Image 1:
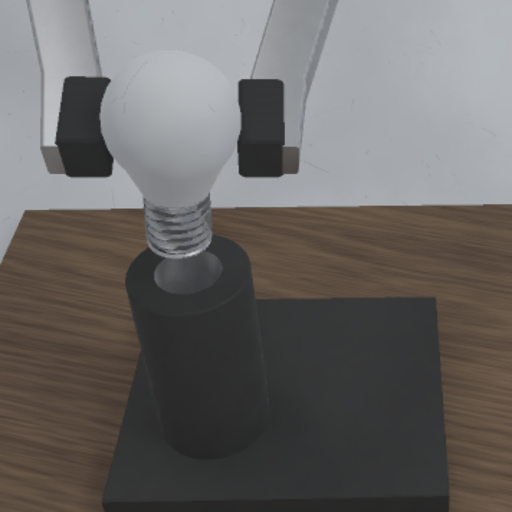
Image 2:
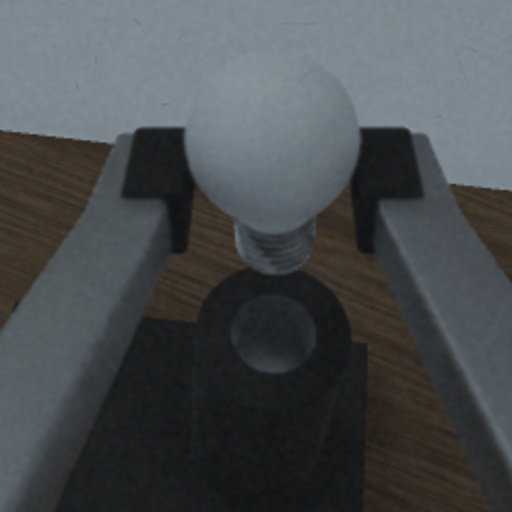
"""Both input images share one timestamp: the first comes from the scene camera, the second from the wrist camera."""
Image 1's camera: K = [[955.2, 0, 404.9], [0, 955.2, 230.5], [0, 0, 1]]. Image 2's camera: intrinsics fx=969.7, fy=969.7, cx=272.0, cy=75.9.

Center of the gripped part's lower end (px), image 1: [179, 239]
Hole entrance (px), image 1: [188, 271]
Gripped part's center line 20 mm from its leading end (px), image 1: [174, 163]
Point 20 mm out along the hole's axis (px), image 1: [175, 203]
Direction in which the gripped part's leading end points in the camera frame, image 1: [-0.10, 0.78, 0.62]
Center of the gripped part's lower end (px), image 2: [275, 242]
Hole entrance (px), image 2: [273, 332]
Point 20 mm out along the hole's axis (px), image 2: [283, 277]
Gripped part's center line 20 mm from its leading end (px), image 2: [273, 176]
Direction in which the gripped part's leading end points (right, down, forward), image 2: [0.02, 0.65, 0.76]
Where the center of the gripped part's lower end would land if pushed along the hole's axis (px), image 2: [268, 289]
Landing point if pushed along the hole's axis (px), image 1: [190, 297]

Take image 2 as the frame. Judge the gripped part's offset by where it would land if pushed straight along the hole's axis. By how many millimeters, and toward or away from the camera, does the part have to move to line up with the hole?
8.6 mm toward the camera.

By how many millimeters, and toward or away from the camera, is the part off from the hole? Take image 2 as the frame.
8.6 mm away from the camera.

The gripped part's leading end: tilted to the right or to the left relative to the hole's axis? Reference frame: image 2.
Right

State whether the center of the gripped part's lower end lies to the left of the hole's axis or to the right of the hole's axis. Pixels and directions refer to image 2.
Left
